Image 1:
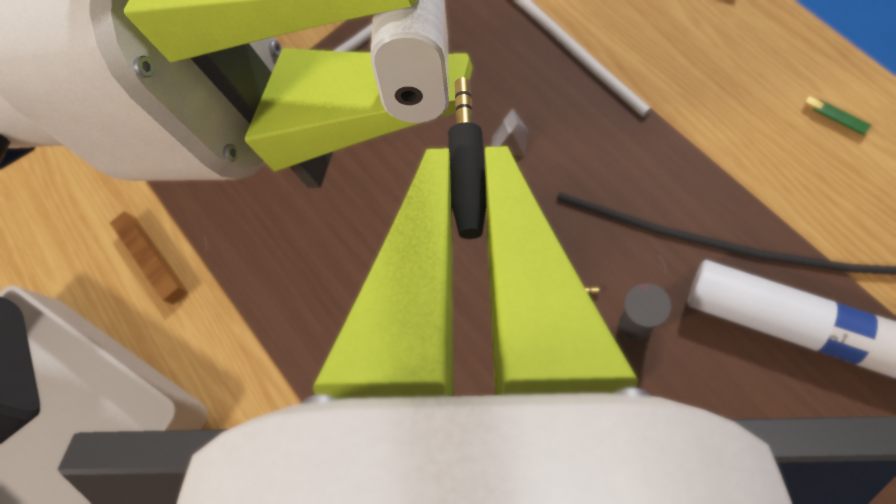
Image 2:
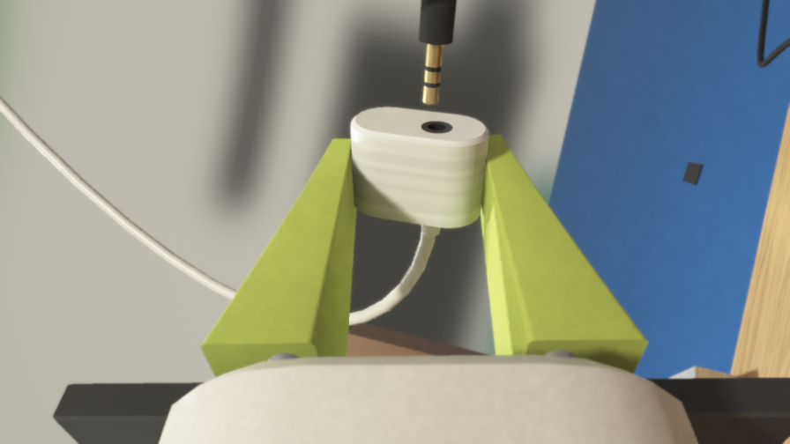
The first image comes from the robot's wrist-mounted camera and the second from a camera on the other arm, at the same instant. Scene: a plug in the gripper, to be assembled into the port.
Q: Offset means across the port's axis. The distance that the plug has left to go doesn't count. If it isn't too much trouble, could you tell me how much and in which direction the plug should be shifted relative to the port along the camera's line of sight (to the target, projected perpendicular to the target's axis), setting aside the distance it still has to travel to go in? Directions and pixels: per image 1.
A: 5.3 mm away from the camera
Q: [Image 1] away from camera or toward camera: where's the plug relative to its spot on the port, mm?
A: toward camera, 5.3 mm
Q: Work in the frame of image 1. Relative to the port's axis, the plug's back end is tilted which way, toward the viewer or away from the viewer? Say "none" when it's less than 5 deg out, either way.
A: none
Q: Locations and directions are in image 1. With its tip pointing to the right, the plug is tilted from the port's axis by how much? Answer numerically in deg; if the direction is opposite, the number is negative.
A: -1.4
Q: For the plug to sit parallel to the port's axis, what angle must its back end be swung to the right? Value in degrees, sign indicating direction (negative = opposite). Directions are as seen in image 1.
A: -1.4
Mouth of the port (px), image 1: [408, 96]
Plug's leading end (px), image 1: [462, 81]
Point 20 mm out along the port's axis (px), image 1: [407, 168]
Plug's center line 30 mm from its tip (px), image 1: [468, 197]
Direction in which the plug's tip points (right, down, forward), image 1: [-0.03, -0.91, 0.42]
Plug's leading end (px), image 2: [430, 103]
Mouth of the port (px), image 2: [436, 127]
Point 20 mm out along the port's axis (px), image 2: [442, 27]
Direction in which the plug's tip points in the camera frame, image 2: [-0.05, 0.85, 0.52]
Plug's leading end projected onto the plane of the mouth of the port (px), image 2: [430, 104]
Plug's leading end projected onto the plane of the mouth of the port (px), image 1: [462, 80]
